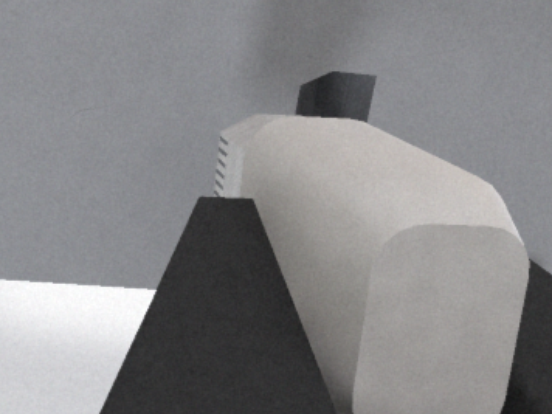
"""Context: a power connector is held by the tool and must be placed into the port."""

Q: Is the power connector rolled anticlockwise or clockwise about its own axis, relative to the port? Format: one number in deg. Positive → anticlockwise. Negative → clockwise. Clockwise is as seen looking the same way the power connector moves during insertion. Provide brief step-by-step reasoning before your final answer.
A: Across its tip, its midline runs from [249, 236] to [263, 113]
Matched to the port, that would run from [245, 236] to [267, 114]
So it's rolled about 3° anticlockwise
Answer: 3
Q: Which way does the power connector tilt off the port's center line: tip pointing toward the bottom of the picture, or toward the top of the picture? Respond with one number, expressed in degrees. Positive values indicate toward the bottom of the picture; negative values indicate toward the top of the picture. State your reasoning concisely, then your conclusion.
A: Tip at [256, 176]
30 mm back along its center line: [353, 261]
If it were straight, that would be at [366, 266]
The difference has a component of 5.5 px toward the top of the picture
At about 10.03 px/mm, that's 5.5 / 10.03 = 0.5 mm
Its tail end leans asin(0.5 / 30) = 1° that way, so its tip points toward the bottom of the picture
Answer: 1
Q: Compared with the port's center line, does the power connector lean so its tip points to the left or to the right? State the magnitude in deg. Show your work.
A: Tip at [256, 176]
30 mm back along its center line: [353, 261]
If it were straight, that would be at [366, 266]
The difference has a component of 13.3 px to the left
At about 10.18 px/mm, that's 13.3 / 10.18 = 1.3 mm
Its tail end leans asin(1.3 / 30) = 2° that way, so its tip points to the right
Answer: right, 2°
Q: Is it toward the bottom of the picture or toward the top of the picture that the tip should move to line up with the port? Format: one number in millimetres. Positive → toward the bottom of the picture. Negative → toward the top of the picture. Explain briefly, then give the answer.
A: Tip at [256, 176], port at [329, 128]
Gap along the axis ≈ 13.1 mm
Pushed straight in, it lands at [224, 150]
Its miss has a component of 18.5 px toward the bottom of the picture
Scale that way ≈ 6.82 px/mm
Offset = 18.5 / 6.82 = 2.7 mm
Answer: -2.7
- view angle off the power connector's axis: 23°
